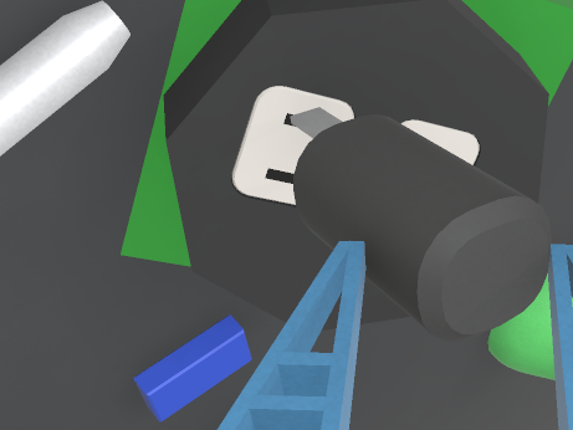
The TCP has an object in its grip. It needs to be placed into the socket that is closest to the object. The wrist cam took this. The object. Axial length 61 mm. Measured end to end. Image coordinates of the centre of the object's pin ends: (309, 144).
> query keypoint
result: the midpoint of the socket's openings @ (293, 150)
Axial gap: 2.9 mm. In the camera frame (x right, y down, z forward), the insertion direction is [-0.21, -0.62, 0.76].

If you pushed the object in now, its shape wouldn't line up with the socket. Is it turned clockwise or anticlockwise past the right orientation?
It's turned anticlockwise past it.
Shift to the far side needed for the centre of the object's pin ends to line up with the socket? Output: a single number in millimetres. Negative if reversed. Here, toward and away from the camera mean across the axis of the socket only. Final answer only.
2.0
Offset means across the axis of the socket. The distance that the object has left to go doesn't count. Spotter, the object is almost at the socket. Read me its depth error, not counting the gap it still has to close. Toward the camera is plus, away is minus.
+2.0 mm
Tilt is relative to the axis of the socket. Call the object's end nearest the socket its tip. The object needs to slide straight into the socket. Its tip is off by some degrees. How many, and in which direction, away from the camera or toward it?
5 degrees, away from the camera.
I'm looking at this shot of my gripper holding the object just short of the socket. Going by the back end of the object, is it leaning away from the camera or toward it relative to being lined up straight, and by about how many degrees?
Toward the camera, 5°
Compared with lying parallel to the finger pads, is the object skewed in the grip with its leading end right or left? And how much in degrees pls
Left, 35°
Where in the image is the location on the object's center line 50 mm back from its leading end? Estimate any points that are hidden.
(455, 248)
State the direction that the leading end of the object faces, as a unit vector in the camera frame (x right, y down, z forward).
[-0.52, -0.43, 0.74]
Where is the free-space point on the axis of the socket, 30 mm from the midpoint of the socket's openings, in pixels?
(315, 237)
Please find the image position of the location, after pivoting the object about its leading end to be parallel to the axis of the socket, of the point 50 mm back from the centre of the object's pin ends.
(355, 308)
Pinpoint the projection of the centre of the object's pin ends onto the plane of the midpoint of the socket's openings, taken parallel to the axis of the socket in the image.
(307, 137)
